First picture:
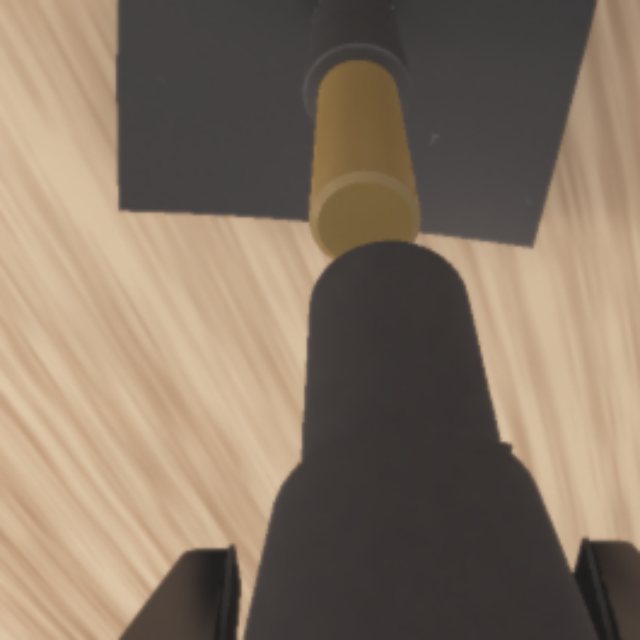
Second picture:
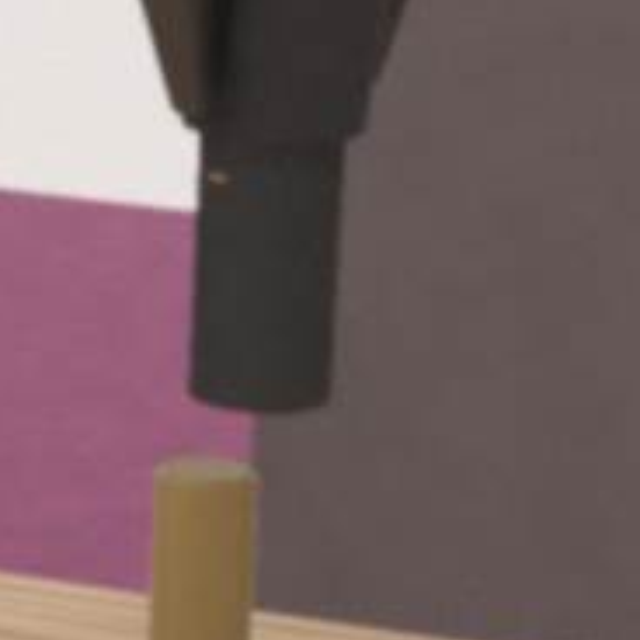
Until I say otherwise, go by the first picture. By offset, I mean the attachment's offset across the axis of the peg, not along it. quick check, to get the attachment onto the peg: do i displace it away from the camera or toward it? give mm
toward the camera, 7 mm
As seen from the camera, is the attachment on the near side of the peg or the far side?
far
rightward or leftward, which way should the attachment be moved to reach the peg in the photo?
leftward
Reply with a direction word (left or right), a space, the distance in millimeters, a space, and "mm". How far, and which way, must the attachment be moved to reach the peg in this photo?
left 2 mm
